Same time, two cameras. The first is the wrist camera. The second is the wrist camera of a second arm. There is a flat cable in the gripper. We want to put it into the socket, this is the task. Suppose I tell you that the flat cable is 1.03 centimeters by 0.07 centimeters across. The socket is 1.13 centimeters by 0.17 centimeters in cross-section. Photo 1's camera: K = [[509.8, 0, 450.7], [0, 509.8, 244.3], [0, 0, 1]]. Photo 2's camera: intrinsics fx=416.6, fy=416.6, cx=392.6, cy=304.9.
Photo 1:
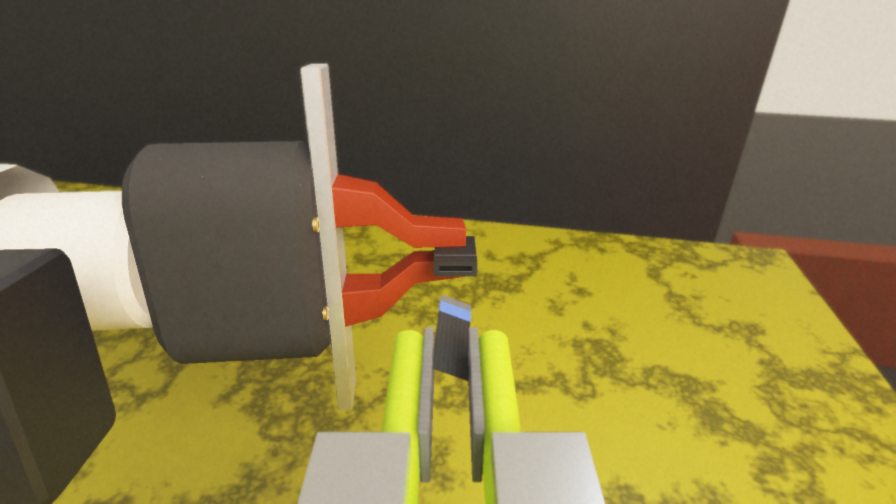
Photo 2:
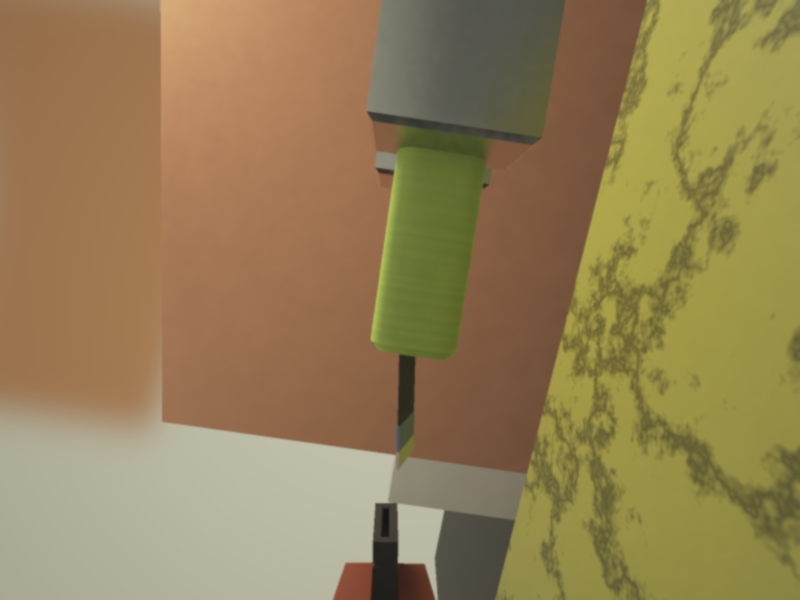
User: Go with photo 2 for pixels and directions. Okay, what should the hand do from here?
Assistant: Swing the flat cable's back end 2.9° away from the camera, pivoting on its tip. Turn it 21.5° counterclockwise, as seen from its back end. Move the flat cable 4.1 mm left. Then slide it straight in.

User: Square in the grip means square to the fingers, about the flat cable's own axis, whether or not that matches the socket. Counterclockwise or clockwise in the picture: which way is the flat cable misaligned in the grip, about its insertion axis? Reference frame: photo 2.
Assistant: clockwise

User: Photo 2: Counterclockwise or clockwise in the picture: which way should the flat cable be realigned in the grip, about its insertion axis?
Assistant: counterclockwise
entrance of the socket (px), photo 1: [455, 269]
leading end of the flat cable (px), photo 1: [455, 300]
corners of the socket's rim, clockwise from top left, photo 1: [439, 266], [471, 266], [471, 271], [439, 271]
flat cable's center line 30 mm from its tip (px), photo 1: [451, 354]
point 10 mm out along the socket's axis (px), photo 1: [455, 282]
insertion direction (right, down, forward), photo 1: [0.00, -0.39, 0.92]
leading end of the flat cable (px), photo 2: [405, 458]
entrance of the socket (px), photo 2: [386, 520]
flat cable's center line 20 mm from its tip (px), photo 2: [407, 375]
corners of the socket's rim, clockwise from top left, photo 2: [382, 507], [389, 507], [389, 536], [381, 536]
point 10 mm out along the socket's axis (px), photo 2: [386, 479]
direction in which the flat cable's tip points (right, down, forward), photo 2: [-0.02, 0.99, 0.13]
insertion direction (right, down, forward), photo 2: [-0.02, 1.00, 0.08]
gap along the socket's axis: 15.1 mm
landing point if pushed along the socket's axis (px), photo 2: [403, 521]
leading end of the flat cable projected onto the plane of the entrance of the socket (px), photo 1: [455, 279]
